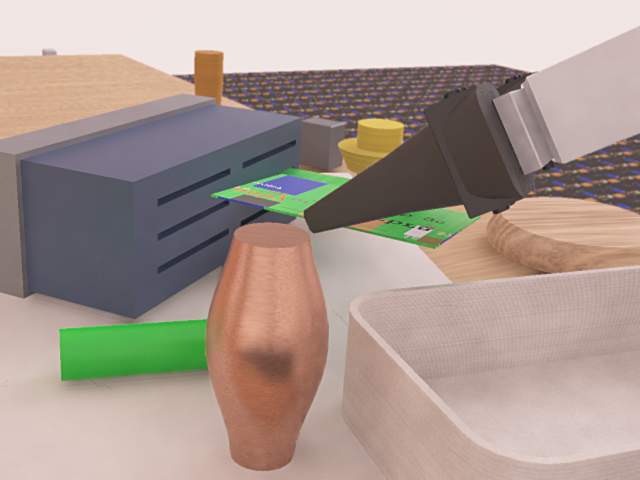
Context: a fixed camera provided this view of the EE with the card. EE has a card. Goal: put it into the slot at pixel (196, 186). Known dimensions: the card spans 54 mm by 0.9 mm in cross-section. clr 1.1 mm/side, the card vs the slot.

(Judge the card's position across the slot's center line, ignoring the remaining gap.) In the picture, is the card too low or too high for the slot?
It's too high in the picture.
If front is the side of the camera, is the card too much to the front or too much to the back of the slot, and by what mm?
Too much to the front, 3.2 mm.
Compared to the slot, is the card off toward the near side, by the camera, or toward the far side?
Toward the near side, 3.2 mm.
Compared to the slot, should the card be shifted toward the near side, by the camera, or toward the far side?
Toward the far side, 3.2 mm.
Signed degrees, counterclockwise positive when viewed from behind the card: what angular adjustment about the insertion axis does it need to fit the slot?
+4
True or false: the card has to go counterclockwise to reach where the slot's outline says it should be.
True.
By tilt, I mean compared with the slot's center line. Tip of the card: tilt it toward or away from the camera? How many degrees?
Toward, 2°
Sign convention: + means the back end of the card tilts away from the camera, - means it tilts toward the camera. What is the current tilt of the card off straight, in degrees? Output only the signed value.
-2
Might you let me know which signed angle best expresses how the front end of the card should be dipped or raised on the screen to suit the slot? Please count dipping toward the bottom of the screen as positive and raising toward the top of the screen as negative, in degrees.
+2°
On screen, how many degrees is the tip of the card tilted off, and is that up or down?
2°, up
